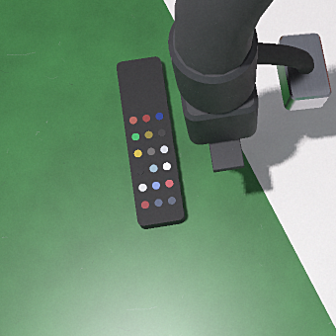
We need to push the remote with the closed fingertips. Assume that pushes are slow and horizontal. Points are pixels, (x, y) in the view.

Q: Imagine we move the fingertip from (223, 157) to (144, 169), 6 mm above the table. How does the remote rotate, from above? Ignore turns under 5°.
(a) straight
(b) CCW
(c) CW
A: c

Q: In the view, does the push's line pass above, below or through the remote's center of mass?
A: Below it
